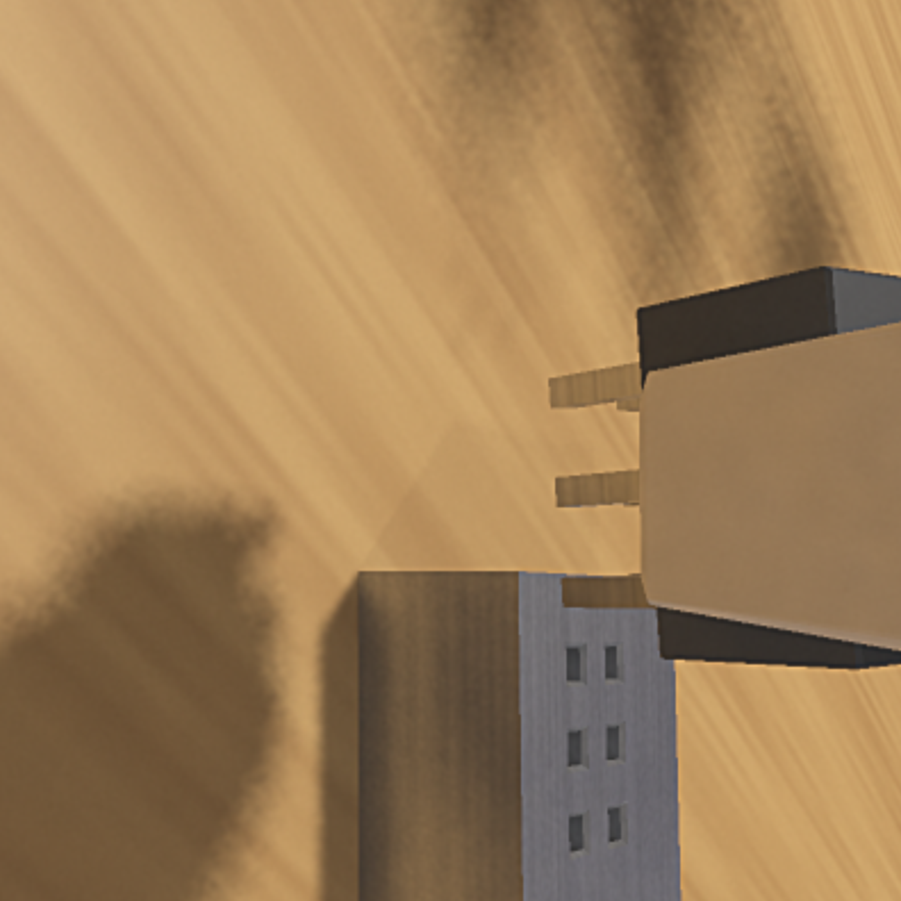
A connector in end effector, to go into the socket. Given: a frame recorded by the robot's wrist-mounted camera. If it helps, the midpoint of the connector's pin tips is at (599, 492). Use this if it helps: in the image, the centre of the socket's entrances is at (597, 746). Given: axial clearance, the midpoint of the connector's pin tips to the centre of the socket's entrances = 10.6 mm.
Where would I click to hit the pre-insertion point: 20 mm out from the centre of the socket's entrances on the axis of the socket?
(826, 770)
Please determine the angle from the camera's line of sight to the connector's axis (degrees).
51
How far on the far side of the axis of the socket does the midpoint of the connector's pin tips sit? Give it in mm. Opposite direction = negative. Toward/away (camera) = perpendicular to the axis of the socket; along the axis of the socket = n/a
-21.5
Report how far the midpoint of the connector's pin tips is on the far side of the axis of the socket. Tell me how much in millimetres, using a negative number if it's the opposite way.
-21.5
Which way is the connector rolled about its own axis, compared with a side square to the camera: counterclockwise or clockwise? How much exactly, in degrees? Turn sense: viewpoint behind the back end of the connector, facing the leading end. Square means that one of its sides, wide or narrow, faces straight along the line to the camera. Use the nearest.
3 degrees clockwise
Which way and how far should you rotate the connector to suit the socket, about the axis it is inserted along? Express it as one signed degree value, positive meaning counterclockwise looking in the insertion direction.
-3°
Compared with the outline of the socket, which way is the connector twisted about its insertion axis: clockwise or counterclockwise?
It's twisted counterclockwise.
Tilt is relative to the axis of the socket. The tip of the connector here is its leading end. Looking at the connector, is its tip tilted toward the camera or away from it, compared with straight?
away
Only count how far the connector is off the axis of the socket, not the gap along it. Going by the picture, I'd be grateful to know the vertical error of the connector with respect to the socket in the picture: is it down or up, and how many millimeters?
Up, 22.6 mm
